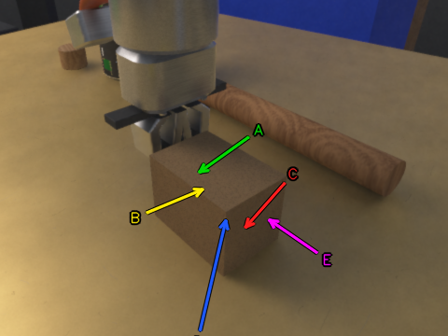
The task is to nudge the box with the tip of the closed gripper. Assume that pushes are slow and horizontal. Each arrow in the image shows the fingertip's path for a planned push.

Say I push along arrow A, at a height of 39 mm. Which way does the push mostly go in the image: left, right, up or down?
left

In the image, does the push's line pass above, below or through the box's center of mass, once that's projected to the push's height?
Above it

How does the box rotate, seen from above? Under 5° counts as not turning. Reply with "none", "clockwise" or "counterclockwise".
counterclockwise
